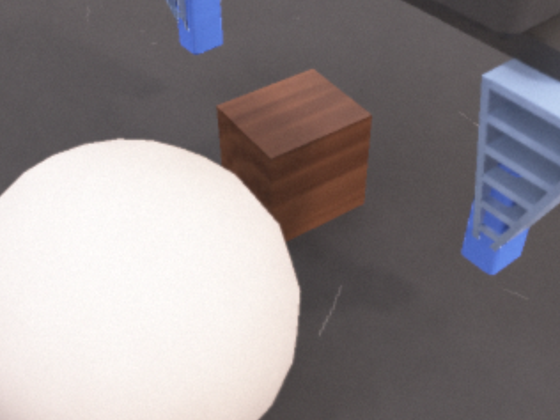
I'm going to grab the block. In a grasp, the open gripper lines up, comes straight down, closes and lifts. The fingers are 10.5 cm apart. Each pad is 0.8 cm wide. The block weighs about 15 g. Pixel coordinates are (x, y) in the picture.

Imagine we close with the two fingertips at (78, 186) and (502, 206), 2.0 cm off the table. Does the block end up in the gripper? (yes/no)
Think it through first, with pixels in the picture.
Way in: clear.
The fingers overlap it by 1.1 cm from their tips.
They meet a corner or a slope.
That's too steep for friction to hold.
Answer: no
